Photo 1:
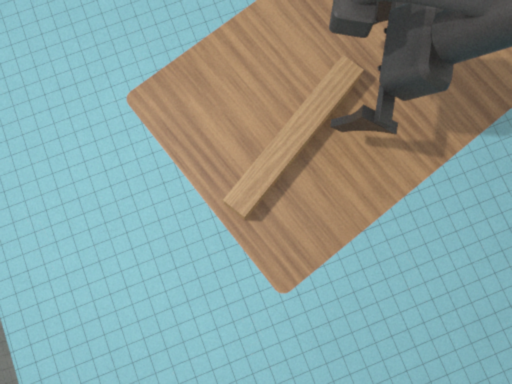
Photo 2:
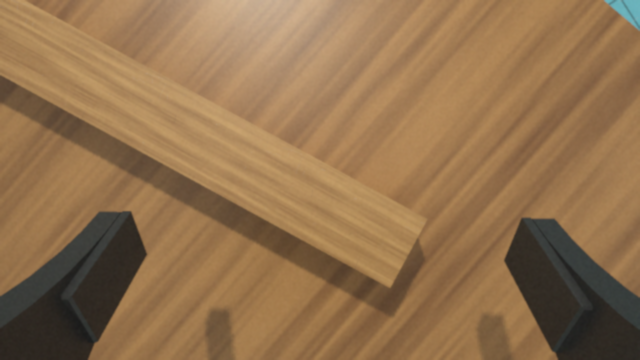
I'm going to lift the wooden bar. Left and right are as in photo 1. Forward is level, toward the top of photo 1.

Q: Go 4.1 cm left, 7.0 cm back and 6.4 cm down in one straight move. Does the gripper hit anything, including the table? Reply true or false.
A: true
